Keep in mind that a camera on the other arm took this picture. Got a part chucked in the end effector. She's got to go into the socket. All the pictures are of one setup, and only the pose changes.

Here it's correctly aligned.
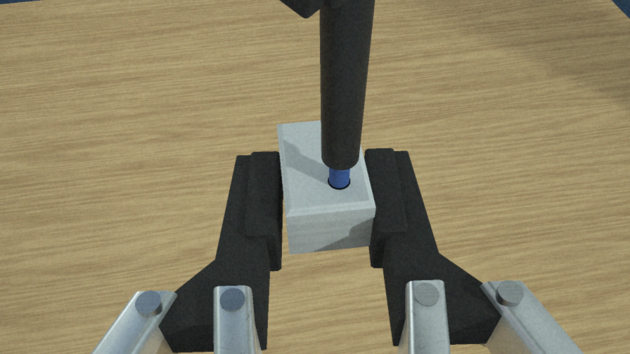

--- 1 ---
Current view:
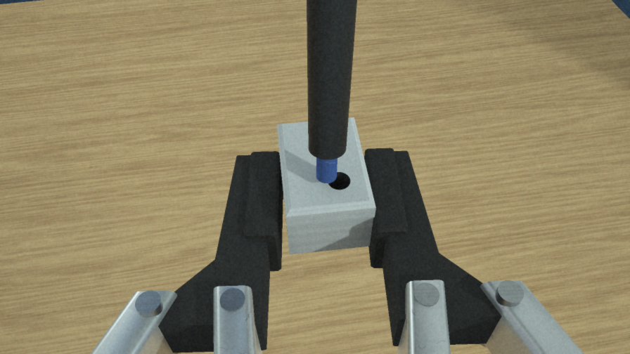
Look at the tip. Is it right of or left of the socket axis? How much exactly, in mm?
left, 2.6 mm
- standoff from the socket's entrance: 1.4 mm

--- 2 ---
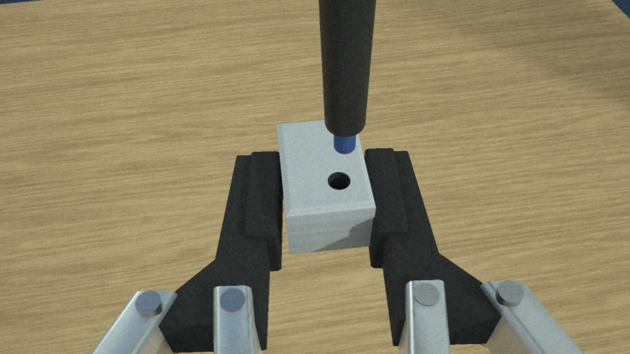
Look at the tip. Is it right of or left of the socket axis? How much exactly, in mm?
right, 0.8 mm
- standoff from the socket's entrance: 9.7 mm

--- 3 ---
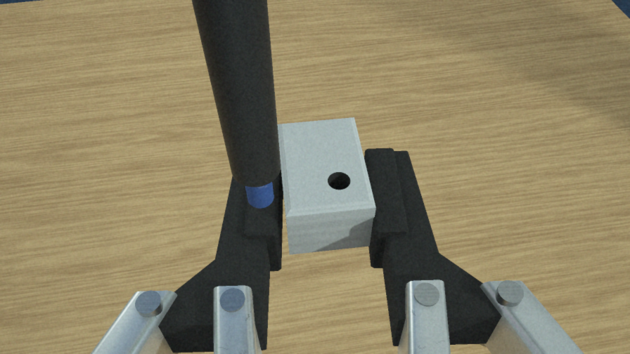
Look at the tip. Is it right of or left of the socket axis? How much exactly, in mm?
left, 14.4 mm
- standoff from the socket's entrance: 16.4 mm

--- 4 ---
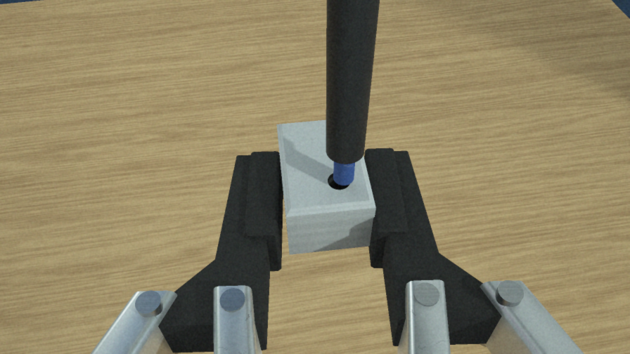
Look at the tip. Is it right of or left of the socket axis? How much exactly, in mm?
right, 0.9 mm
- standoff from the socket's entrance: 1.6 mm

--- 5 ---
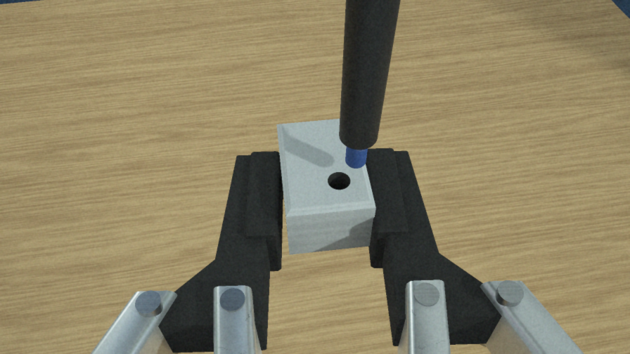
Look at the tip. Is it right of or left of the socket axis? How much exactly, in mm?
right, 3.1 mm
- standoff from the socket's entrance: 4.1 mm

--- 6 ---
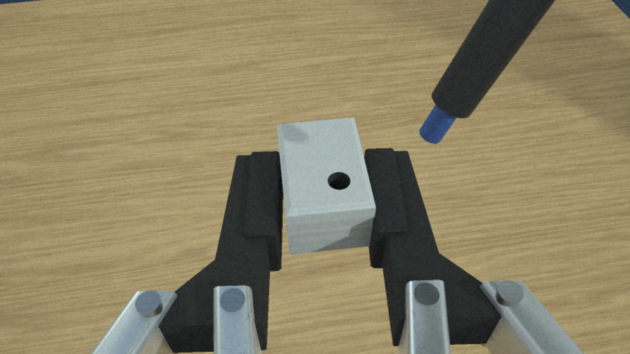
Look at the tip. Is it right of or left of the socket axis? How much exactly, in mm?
right, 15.9 mm
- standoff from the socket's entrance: 16.3 mm

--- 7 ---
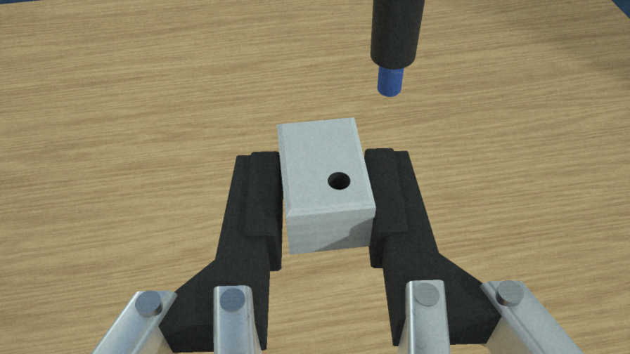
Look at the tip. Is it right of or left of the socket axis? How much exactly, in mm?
right, 7.9 mm
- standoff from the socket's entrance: 22.2 mm
